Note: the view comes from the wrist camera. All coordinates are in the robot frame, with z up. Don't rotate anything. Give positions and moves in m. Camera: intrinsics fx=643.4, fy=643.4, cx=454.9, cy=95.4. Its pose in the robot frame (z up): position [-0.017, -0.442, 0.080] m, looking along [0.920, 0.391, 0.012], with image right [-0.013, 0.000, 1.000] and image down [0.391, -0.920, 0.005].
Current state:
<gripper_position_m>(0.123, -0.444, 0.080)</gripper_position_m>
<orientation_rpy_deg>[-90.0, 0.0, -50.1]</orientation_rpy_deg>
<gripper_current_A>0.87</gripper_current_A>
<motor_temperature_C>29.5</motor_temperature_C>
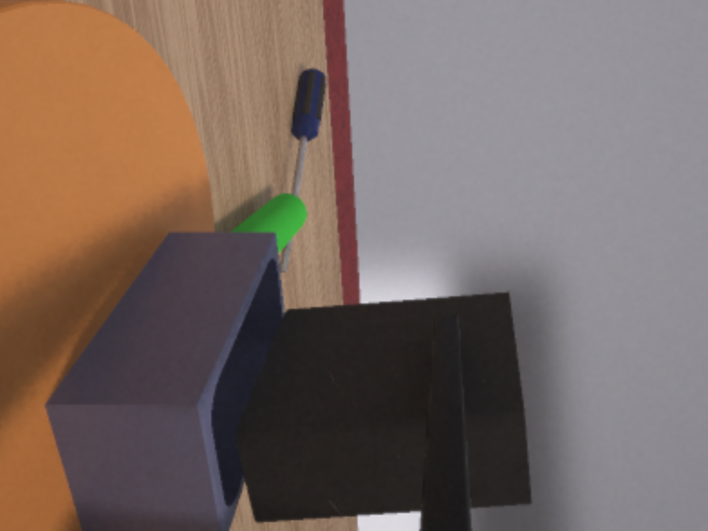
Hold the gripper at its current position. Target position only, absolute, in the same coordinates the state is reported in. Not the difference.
(0.123, -0.444, 0.080)
